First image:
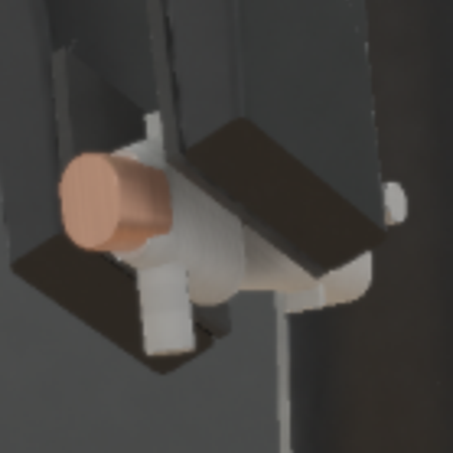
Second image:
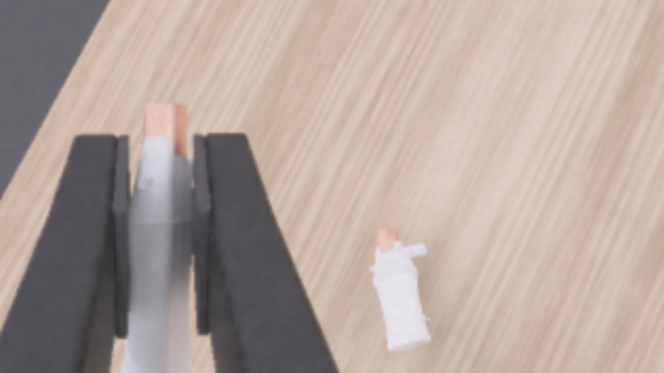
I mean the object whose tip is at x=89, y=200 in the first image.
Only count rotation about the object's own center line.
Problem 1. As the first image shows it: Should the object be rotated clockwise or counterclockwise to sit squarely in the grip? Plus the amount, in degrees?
20.2° counterclockwise

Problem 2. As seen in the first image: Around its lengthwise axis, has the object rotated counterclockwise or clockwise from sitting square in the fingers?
Clockwise
